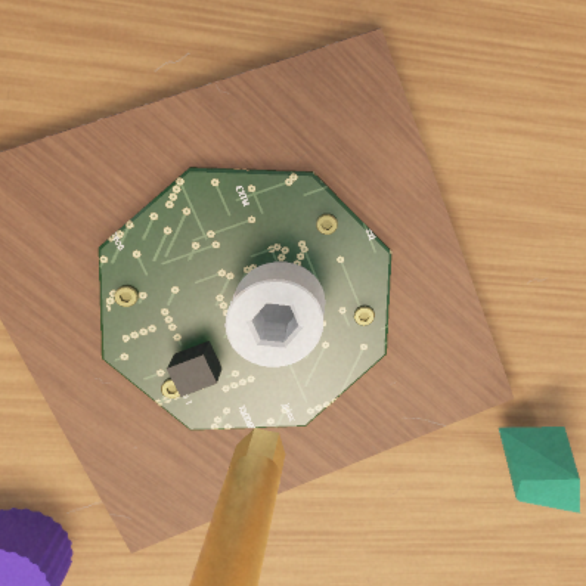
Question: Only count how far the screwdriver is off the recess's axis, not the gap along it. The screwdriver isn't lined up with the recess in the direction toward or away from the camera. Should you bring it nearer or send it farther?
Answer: Nearer
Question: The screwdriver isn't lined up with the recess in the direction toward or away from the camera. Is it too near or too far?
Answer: Too far
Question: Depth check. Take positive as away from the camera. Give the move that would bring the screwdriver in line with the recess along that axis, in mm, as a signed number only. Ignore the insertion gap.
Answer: -13.8
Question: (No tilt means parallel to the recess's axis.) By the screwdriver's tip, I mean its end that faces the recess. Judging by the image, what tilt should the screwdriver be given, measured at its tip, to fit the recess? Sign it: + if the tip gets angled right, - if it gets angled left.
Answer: -2°
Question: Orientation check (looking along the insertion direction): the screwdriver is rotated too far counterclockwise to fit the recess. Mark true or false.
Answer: False
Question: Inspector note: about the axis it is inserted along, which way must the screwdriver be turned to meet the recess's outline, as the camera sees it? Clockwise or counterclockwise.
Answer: counterclockwise
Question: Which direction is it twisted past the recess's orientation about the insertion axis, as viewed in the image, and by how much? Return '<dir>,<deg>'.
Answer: clockwise,6
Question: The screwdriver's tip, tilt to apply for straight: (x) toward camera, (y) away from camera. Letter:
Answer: x
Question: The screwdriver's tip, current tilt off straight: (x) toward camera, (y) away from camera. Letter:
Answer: y
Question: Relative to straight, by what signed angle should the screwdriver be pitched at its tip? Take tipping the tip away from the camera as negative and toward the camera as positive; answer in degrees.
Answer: +3°
